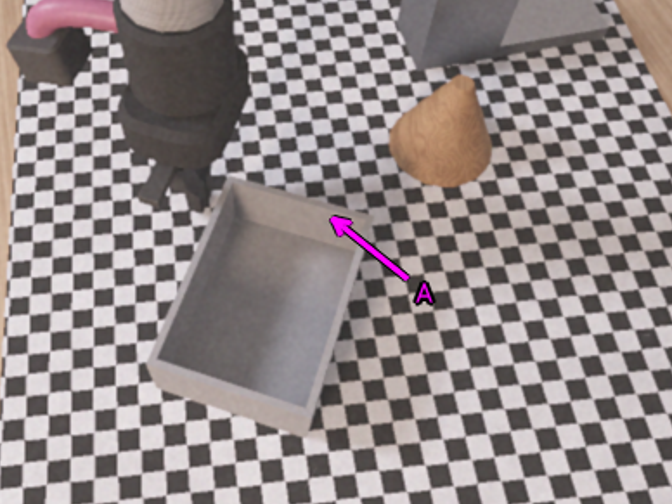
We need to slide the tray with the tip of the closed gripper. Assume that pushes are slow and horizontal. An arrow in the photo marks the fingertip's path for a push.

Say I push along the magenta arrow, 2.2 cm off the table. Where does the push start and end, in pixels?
From (405, 277) to (333, 219)

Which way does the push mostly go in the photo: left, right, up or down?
left

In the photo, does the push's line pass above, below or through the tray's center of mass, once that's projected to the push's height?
Above it

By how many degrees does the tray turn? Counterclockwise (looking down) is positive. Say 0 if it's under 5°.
19
